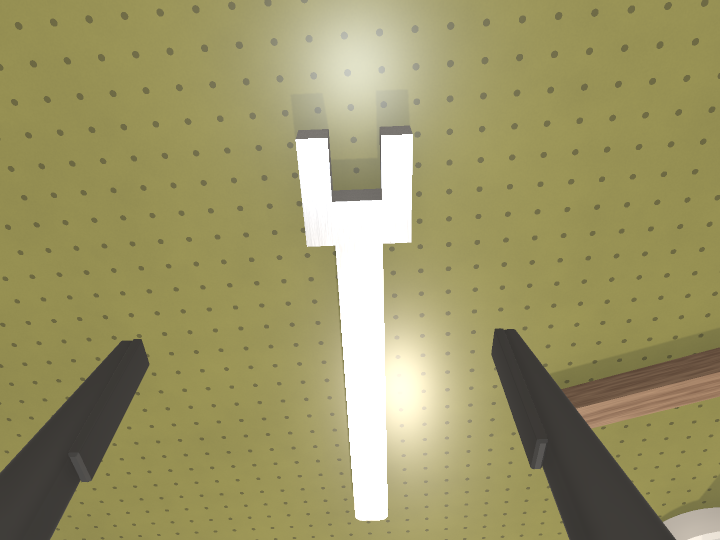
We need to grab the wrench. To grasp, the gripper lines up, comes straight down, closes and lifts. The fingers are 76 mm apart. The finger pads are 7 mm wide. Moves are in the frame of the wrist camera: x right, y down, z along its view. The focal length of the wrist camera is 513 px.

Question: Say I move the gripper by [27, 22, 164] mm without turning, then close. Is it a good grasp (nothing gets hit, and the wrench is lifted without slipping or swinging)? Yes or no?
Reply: Yes

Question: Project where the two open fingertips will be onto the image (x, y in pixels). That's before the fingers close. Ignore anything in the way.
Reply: [322, 343] and [463, 339]

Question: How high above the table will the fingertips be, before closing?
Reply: 4 mm
